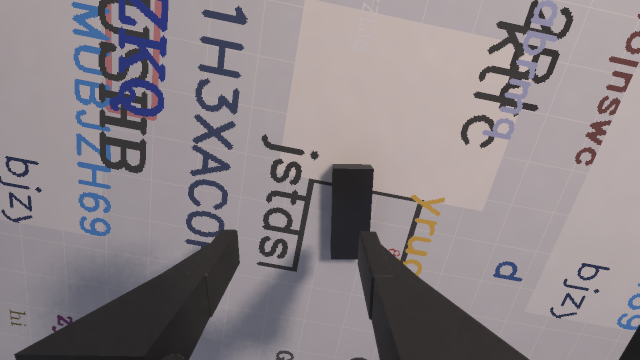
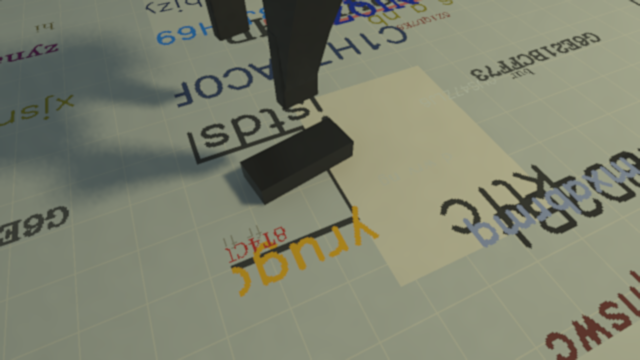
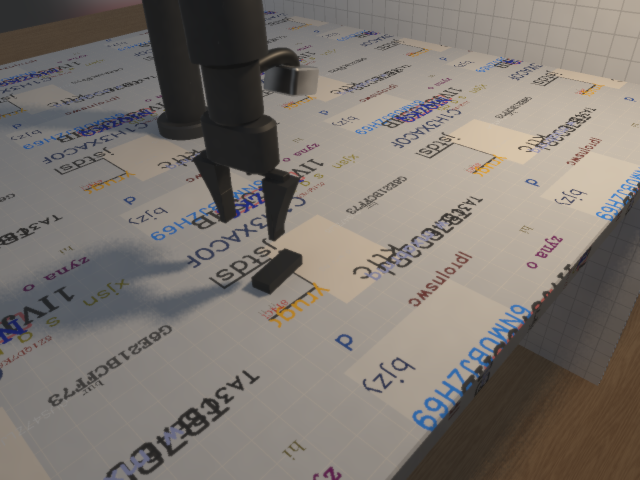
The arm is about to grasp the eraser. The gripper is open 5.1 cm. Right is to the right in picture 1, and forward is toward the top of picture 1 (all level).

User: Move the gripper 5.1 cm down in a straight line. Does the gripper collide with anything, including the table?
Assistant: Yes.
